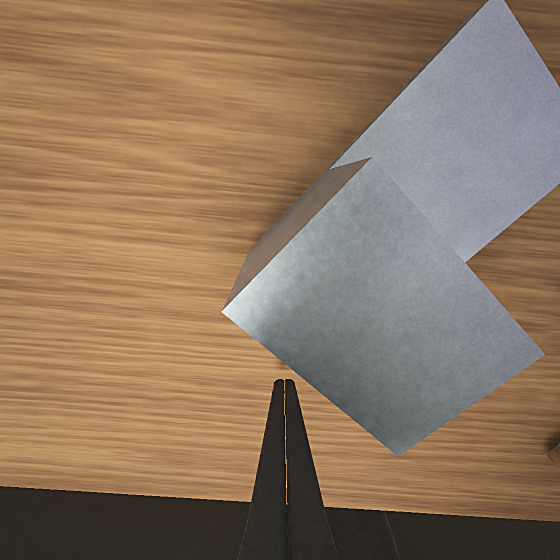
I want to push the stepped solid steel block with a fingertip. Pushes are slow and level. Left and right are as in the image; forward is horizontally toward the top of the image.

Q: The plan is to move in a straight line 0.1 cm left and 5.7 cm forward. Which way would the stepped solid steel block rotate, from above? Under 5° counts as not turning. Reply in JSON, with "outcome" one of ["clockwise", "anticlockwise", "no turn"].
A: {"outcome": "clockwise"}

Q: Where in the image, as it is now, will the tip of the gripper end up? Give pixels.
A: [281, 260]

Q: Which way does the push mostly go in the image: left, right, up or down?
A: up

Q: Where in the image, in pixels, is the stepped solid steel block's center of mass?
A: [381, 252]

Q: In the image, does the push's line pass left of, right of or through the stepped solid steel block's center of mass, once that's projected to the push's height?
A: Left of it

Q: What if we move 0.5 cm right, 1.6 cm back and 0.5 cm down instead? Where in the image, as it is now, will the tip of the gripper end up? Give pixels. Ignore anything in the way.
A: [293, 402]

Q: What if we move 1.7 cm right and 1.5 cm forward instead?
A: [323, 353]

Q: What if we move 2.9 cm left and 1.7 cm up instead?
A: [211, 410]

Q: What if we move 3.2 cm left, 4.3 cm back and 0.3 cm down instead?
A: [220, 449]

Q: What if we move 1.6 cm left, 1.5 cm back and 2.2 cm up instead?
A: [243, 449]
